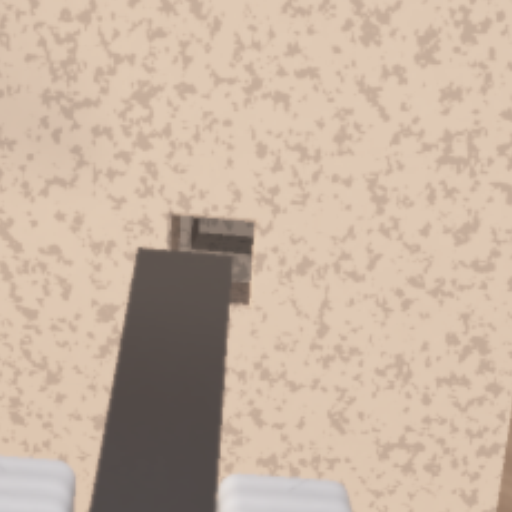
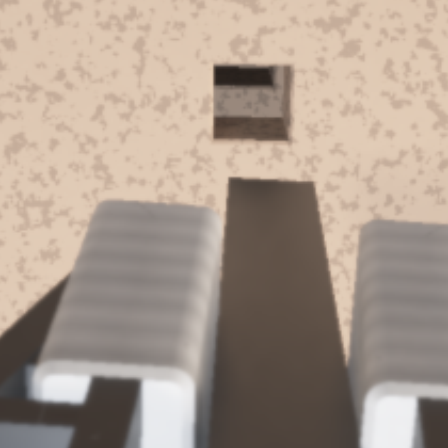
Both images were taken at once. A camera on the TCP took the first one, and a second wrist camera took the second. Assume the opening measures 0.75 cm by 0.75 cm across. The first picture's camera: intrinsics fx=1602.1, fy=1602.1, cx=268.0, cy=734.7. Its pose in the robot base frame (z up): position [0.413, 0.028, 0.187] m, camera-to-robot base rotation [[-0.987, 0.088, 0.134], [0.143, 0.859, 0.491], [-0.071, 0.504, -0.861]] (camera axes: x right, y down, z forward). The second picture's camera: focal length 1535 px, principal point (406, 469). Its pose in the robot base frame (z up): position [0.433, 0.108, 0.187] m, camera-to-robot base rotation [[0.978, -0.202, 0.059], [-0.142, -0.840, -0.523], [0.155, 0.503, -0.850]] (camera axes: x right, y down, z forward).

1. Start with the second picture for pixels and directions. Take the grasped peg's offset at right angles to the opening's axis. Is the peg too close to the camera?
No.

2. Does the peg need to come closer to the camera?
Yes.

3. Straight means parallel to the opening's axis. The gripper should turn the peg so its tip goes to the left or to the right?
So the tip goes to the left.

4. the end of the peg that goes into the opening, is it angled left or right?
right

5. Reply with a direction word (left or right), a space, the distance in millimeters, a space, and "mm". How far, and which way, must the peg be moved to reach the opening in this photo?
right 0.8 mm

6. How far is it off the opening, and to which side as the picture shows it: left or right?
0.8 mm to the left

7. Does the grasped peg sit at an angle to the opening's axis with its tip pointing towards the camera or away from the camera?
Away
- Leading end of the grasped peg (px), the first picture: (182, 296)
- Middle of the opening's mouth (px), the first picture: (210, 261)
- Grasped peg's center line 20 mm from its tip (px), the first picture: (167, 419)
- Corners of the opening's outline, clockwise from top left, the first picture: (171, 215), (254, 222), (249, 305), (168, 298)
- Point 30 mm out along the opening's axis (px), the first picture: (169, 362)
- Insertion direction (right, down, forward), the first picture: [0.07, -0.50, 0.86]
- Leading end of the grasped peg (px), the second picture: (269, 221)
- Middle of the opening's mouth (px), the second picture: (252, 103)
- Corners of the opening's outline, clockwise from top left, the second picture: (213, 64), (291, 66), (289, 141), (213, 140)
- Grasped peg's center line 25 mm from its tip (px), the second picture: (272, 303)
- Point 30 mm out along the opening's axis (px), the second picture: (278, 216)
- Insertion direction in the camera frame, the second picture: [-0.16, -0.50, 0.85]
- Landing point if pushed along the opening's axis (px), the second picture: (250, 134)
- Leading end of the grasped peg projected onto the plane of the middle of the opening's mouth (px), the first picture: (213, 226)
